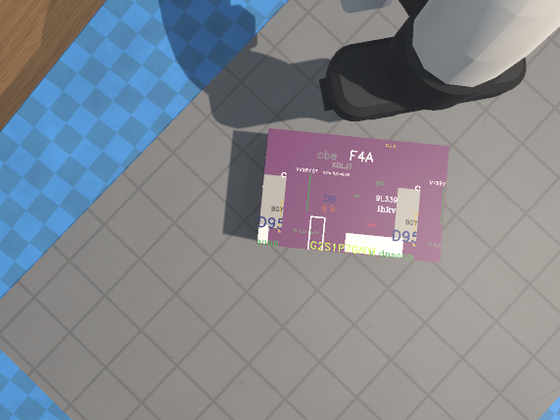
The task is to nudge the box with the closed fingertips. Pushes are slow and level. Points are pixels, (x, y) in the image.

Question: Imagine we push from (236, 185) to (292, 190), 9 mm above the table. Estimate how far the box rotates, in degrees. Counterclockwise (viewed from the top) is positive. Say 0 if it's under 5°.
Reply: 0
